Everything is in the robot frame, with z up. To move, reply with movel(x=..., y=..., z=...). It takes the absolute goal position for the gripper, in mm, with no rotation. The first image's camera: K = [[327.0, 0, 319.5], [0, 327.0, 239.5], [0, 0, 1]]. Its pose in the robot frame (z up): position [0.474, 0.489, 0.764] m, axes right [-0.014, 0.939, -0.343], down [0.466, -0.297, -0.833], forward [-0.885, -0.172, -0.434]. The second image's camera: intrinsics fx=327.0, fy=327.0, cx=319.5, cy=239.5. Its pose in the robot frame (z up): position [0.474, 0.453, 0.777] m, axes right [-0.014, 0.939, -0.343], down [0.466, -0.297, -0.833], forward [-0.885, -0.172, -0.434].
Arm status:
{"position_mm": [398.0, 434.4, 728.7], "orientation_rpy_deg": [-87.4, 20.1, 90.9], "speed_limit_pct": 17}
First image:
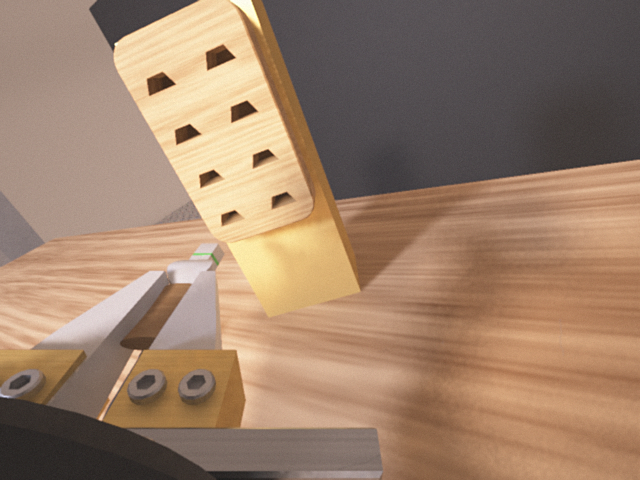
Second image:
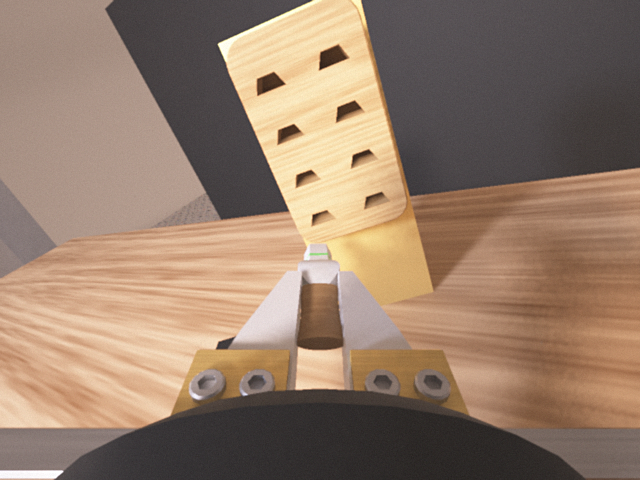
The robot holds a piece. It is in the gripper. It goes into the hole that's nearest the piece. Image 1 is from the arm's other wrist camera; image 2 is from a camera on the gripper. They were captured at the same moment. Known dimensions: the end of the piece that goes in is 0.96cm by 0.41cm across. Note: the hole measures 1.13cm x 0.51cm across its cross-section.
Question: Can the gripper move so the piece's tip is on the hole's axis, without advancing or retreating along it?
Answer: movel(x=398.0, y=435.8, z=729.6)
